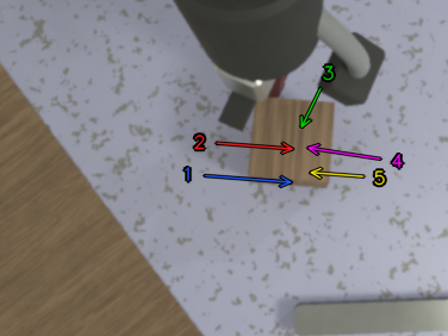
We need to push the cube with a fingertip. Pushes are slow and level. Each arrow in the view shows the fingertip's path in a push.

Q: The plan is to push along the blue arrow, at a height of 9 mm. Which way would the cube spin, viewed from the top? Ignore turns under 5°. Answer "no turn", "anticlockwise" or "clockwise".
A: anticlockwise
